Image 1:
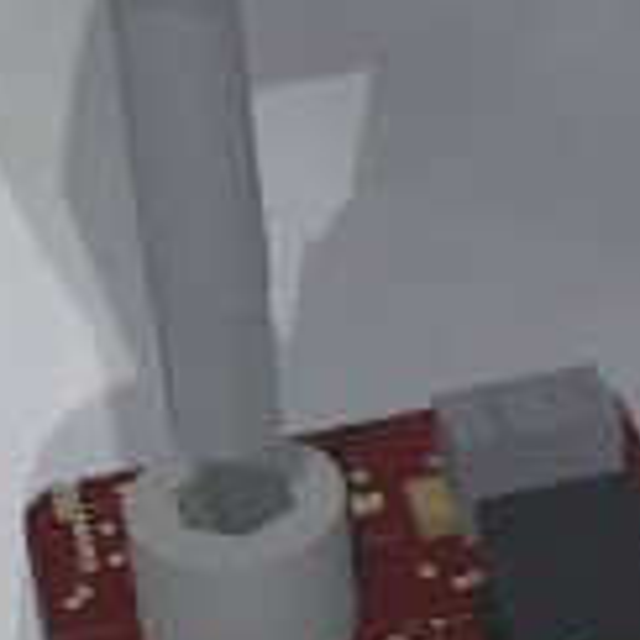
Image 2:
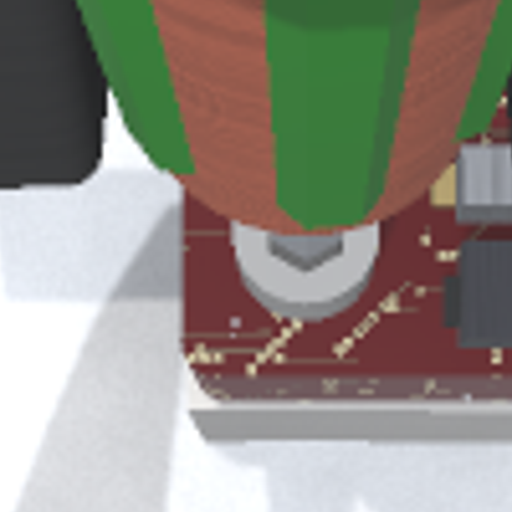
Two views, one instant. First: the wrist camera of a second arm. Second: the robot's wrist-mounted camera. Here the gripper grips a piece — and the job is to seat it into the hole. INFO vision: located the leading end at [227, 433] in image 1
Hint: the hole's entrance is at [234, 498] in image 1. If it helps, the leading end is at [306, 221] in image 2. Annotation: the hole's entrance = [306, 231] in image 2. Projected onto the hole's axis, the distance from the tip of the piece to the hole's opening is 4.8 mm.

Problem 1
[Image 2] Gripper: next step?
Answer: It's lined up and straight, so guide it straight in.

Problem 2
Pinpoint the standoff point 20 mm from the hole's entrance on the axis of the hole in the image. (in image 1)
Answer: [197, 208]

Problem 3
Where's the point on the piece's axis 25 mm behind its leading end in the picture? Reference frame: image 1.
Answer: [180, 53]

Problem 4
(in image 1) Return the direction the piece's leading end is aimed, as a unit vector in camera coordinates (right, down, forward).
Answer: [0.09, 0.86, 0.50]

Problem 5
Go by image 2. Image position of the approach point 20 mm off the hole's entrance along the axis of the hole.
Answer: [305, 176]

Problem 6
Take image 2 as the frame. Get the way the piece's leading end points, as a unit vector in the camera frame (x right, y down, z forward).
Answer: [0.00, 0.02, 1.00]

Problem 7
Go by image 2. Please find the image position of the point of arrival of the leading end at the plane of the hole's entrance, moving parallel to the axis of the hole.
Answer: [306, 233]

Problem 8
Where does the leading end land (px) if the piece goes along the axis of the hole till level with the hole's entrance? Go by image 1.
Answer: [235, 499]
